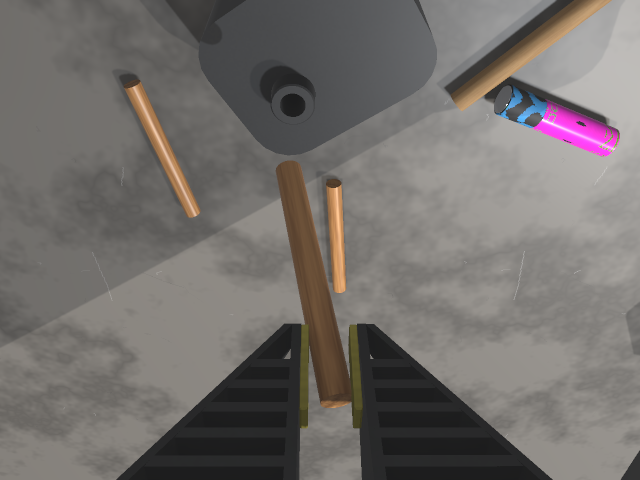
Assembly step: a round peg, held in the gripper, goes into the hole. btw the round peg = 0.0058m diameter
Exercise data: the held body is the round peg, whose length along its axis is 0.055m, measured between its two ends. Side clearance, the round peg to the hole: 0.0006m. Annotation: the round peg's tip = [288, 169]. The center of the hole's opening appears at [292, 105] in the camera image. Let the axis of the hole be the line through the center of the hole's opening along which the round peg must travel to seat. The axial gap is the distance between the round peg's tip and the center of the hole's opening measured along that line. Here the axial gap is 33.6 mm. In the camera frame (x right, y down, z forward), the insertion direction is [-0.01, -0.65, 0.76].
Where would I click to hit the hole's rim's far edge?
[292, 116]
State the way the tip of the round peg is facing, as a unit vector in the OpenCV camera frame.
[-0.18, -0.78, 0.60]
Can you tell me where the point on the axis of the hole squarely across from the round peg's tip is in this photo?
[288, 176]
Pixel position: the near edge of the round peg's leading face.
[289, 160]
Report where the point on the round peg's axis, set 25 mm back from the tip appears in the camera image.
[307, 259]
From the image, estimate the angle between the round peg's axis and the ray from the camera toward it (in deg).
46.0
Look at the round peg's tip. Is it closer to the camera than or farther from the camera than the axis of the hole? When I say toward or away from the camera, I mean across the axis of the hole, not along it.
Closer
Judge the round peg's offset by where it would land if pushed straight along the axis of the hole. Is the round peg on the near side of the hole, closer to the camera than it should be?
Yes
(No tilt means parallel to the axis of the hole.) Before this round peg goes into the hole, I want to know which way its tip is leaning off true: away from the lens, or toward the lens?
Toward the lens
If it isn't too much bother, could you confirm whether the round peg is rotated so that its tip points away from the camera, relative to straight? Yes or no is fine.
No
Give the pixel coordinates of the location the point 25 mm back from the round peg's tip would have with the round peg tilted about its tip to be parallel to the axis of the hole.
[284, 242]
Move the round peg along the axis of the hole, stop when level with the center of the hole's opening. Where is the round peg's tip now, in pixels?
[292, 99]
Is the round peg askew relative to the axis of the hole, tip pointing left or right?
Left
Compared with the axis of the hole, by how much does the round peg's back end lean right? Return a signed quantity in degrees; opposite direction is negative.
11.1
